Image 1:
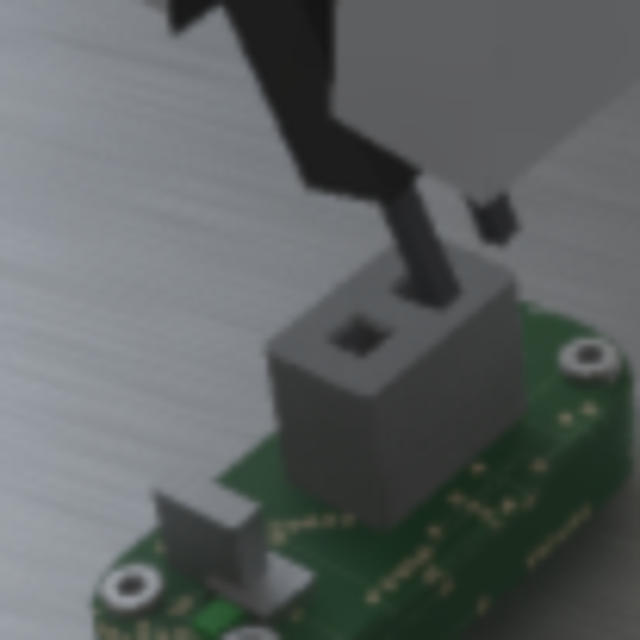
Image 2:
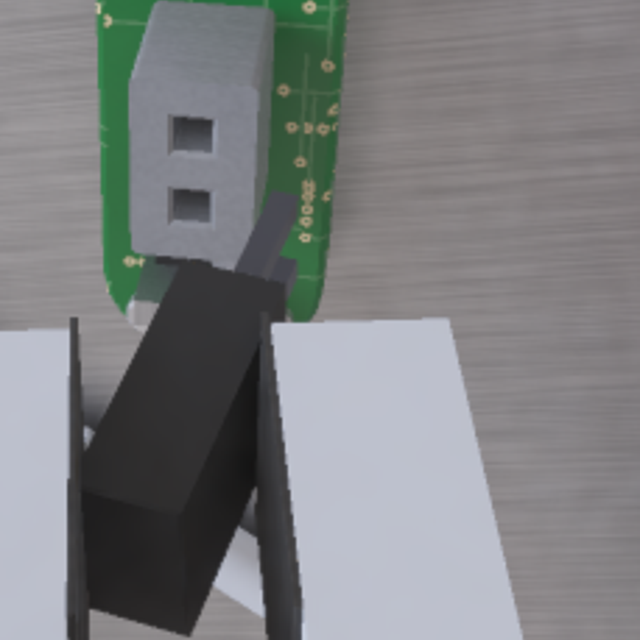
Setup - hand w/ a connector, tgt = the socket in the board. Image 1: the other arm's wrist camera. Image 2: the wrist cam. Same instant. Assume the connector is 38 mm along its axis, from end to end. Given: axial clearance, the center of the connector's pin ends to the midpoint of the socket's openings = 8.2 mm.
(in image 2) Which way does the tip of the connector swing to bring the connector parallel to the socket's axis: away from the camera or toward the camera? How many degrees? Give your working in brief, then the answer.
Tip at (285, 235)
30 mm back along its center line: (168, 485)
If it were straight, that would be at (245, 460)
The difference has a component of 48.6 px away from the camera
At about 9.01 px/mm, that's 48.6 / 9.01 = 5.4 mm
Its rear end leans asin(5.4 / 30) = 10° that way, so its tip points toward the camera
So: away, 10°
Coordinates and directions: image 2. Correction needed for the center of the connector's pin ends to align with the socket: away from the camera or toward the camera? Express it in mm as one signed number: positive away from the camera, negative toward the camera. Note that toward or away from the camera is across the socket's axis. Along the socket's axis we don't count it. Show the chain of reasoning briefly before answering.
Image 2: tip at (285, 235), socket at (192, 173)
Image 1: tip at (472, 267), socket at (391, 310)
Let g be the gap along the axis, d the offset away from image 2's camera, and s the offset to the right in image 2
s ≈ 9.5 mm
In image 2 it looks 3.3 mm out along the axis: 0.58 g + 0.82 d - 0.04 s = 3.3
In image 1 it looks 2.6 mm out along the axis: 0.8 g - 0.36 d - 0.47 s = 2.6
Solving: g = 8.2 mm, d = -1.3 mm
So: 1.3
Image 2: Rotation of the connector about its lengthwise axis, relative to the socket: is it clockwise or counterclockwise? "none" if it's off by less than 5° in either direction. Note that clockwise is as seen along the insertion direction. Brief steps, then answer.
Across its tip, its midline runs from (272, 232) to (297, 237)
Matched to the socket, that would run from (272, 232) to (297, 238)
So it's rolled about 1° counterclockwise
So: none
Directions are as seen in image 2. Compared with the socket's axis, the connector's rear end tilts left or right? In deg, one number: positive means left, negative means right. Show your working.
Tip at (285, 235)
30 mm back along its center line: (168, 485)
If it were straight, that would be at (245, 460)
The difference has a component of 69.4 px left
At about 12.62 px/mm, that's 69.4 / 12.62 = 5.5 mm
Its rear end leans asin(5.5 / 30) = 11° that way, so its tip points right
So: 11
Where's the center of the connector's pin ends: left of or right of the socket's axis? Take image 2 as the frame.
right
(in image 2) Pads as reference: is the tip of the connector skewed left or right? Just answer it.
right
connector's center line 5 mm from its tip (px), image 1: (451, 217)
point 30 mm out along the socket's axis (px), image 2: (140, 380)
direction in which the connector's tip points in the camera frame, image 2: [0.36, -0.74, 0.56]
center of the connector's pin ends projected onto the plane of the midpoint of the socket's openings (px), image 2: (294, 183)
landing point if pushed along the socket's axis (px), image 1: (480, 351)
